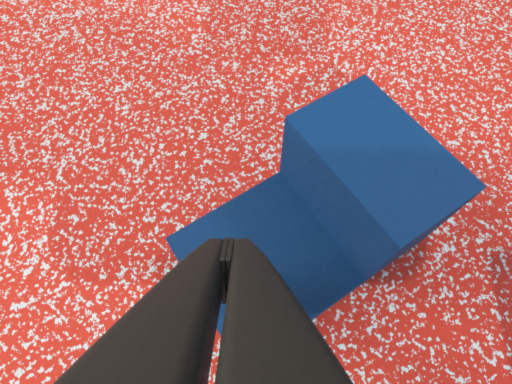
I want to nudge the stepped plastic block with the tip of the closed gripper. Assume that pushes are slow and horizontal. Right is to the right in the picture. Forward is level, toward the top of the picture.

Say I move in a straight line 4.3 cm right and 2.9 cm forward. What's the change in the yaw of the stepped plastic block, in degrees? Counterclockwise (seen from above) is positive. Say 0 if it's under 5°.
0
